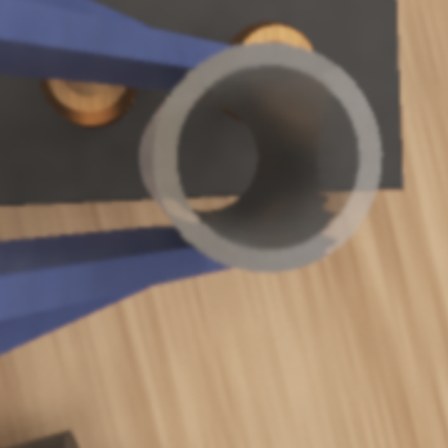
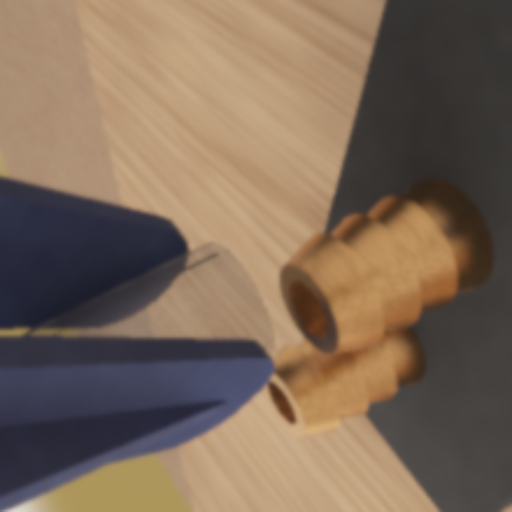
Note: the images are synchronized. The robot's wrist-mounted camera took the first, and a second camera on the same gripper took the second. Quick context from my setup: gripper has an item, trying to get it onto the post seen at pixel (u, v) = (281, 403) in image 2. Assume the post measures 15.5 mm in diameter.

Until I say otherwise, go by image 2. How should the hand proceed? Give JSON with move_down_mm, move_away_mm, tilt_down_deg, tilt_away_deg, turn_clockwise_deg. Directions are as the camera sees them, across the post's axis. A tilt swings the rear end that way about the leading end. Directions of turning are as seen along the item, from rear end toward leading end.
{"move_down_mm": 16.7, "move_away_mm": 5.8, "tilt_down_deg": 0, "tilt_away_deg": 0, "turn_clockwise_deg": 0}
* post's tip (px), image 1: x=276, y=66
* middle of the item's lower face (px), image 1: x=205, y=157
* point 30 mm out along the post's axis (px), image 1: x=329, y=34
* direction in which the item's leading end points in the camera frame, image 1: [-0.10, 0.00, 0.99]
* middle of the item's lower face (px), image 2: x=238, y=301
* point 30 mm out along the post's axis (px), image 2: x=111, y=499
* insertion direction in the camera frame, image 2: [0.87, -0.45, 0.22]
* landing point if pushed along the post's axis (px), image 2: x=238, y=300
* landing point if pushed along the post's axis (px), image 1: x=205, y=157
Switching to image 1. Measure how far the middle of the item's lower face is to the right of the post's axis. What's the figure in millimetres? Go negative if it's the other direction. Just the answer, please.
-10.9
